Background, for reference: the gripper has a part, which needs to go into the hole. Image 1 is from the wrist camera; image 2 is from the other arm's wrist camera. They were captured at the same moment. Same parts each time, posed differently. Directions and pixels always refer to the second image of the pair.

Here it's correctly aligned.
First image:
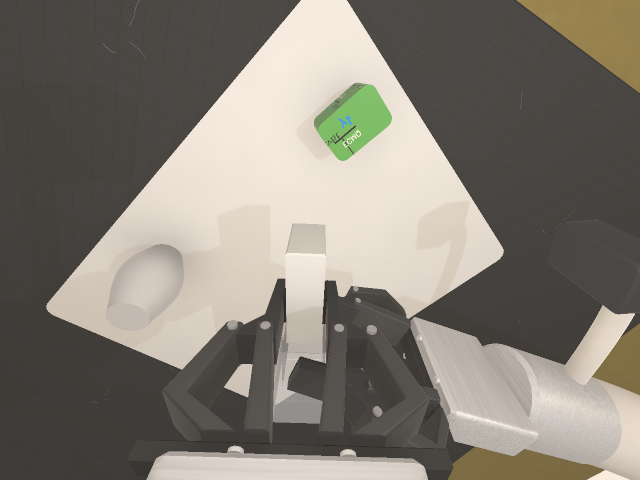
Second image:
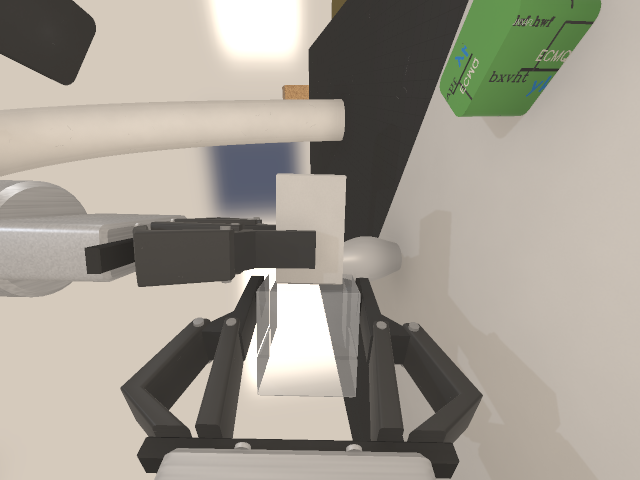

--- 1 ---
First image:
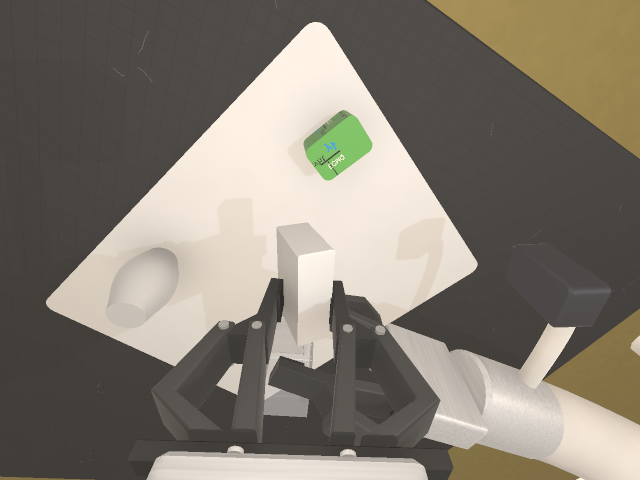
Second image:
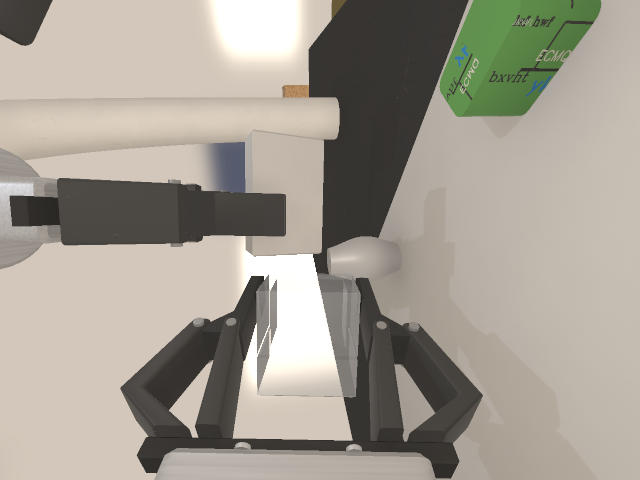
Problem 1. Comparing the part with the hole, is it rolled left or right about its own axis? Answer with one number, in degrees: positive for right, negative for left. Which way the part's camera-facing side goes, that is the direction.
24
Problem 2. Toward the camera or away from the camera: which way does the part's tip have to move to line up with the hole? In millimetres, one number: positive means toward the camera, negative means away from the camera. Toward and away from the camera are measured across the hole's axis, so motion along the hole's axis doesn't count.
-9.1
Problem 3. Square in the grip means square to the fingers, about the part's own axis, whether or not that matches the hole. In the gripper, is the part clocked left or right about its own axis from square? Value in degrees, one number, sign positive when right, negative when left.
24

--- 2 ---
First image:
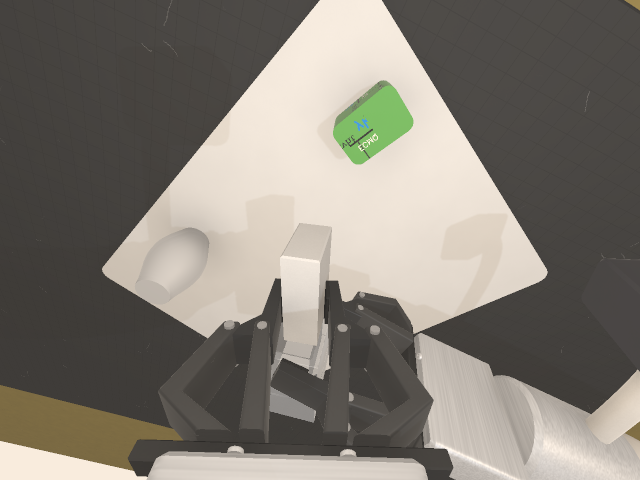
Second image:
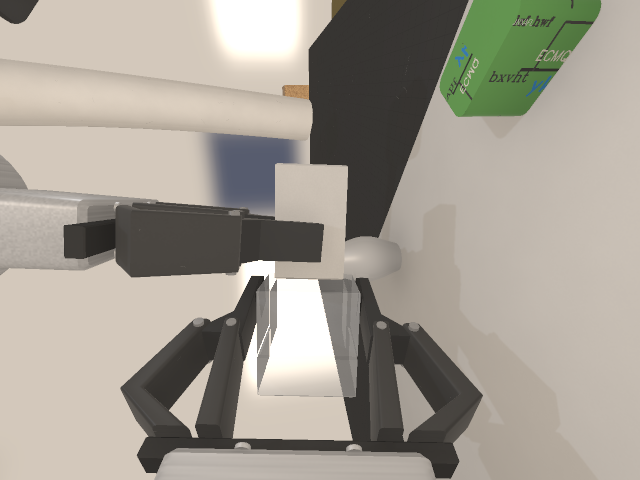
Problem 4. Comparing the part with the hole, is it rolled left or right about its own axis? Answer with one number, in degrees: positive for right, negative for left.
1
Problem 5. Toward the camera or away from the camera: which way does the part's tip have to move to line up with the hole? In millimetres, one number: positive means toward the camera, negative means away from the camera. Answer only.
-5.7
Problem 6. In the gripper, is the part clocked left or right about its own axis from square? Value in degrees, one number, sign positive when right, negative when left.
-10

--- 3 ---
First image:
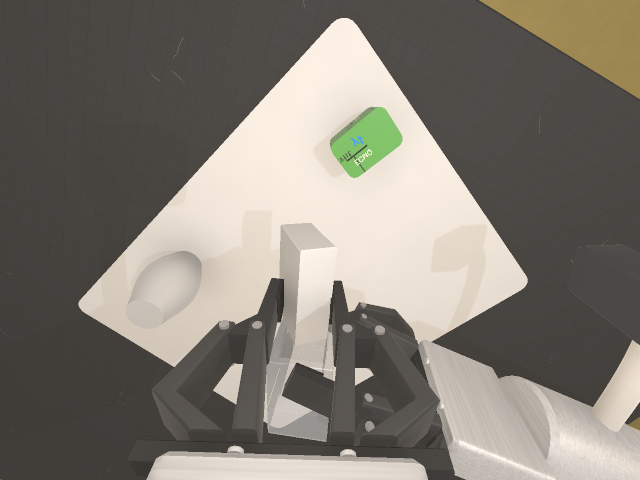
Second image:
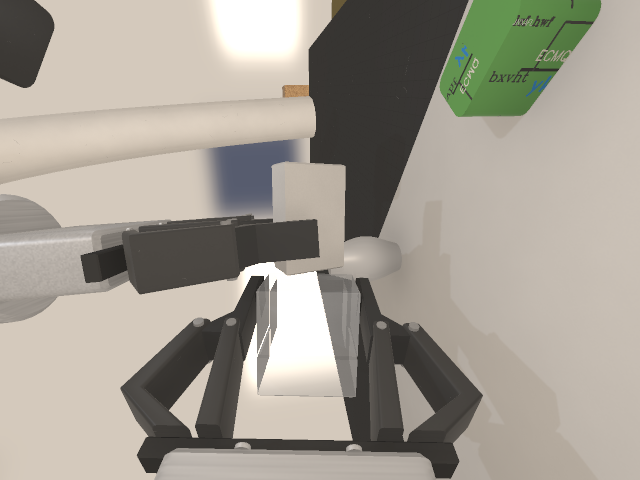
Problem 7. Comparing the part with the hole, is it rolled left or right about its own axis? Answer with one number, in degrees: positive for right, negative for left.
29
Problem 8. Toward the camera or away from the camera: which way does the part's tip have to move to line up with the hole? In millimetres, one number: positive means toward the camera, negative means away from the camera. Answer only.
4.1
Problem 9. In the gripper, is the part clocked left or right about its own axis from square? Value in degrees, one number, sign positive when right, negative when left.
22
